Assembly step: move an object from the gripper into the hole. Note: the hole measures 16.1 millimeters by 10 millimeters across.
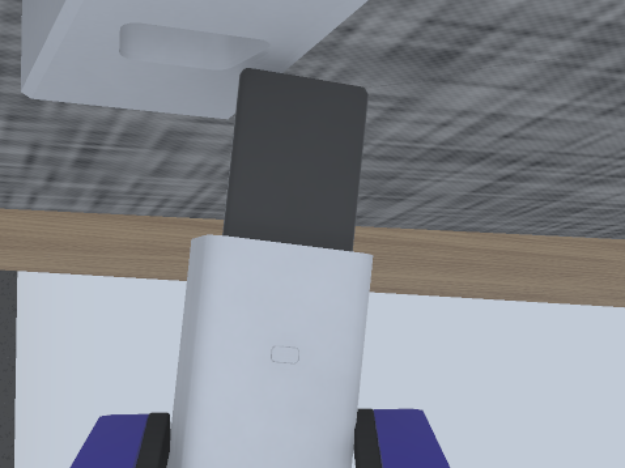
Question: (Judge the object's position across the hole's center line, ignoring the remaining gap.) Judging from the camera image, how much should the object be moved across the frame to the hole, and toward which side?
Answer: 12.0 mm toward the left
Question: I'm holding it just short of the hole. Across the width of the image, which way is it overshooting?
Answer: To the right.
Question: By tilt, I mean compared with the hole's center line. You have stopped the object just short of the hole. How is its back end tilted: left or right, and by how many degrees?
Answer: Left, 7°
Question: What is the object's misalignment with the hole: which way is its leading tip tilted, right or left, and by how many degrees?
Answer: Right, 7 degrees
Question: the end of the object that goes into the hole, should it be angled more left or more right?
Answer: left
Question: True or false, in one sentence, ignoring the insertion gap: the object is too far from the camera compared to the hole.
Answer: True, it is too far from the camera.
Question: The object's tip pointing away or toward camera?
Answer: toward
